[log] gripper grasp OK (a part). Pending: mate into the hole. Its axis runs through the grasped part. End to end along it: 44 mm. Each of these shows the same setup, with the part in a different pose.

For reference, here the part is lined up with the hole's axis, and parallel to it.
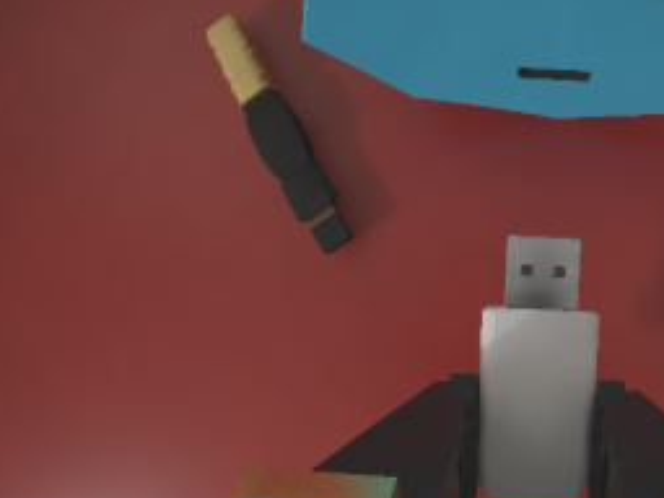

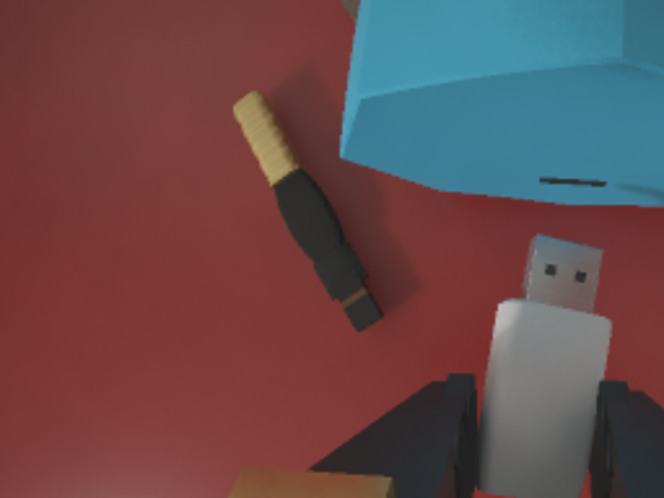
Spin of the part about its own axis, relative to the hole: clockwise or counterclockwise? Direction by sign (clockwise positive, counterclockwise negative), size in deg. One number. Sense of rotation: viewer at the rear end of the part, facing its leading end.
15.0
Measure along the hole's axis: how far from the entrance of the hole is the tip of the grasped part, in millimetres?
13 mm

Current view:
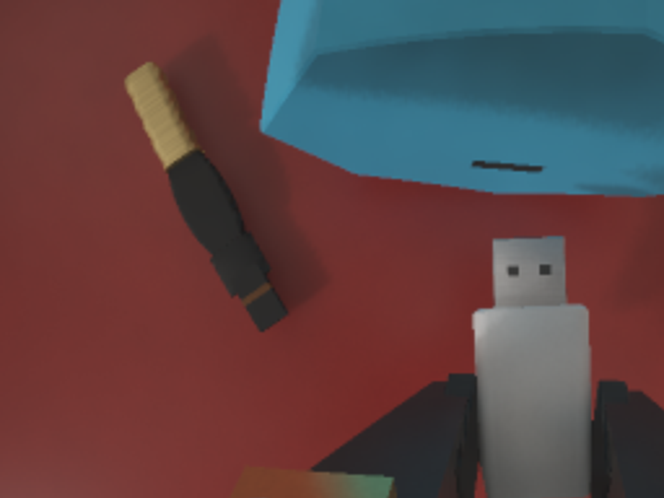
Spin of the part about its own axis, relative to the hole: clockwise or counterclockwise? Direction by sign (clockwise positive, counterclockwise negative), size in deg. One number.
-13.3
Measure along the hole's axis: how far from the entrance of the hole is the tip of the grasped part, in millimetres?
13 mm

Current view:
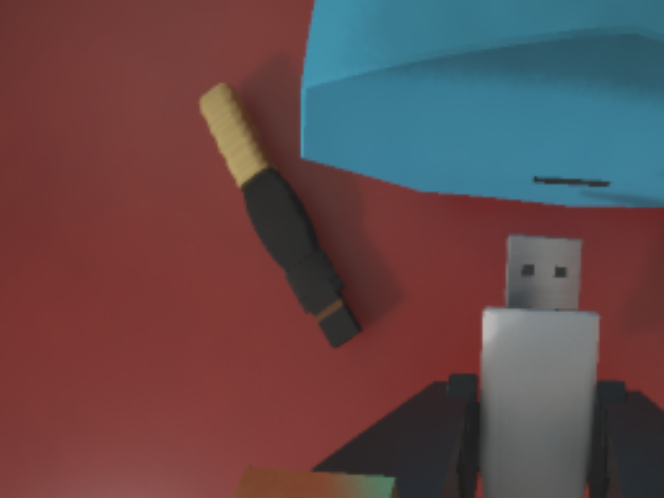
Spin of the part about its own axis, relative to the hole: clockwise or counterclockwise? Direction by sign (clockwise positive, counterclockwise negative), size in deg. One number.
5.5
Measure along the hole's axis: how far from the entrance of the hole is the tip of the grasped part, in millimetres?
9 mm

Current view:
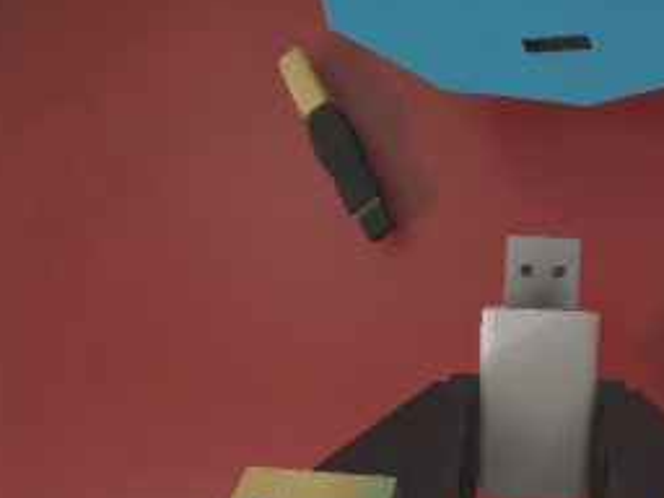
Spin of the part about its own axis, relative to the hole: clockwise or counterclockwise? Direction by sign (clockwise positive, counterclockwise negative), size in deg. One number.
12.2
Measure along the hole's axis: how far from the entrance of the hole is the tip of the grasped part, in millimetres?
39 mm

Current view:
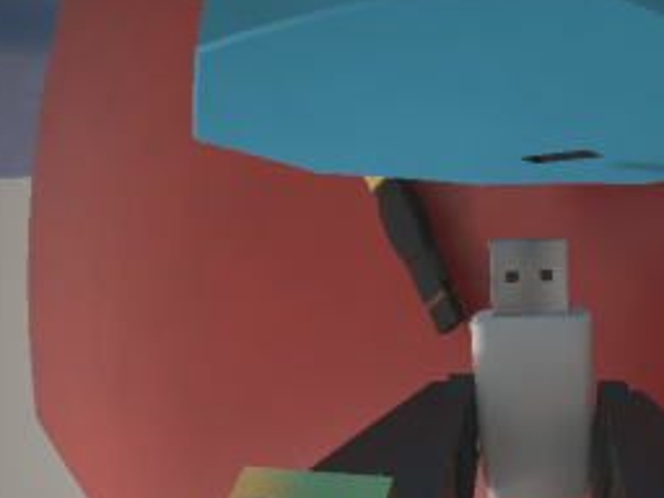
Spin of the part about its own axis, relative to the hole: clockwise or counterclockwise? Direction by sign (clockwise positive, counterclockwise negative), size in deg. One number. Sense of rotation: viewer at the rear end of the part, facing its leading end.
35.3
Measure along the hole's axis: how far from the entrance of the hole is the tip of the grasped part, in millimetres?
12 mm
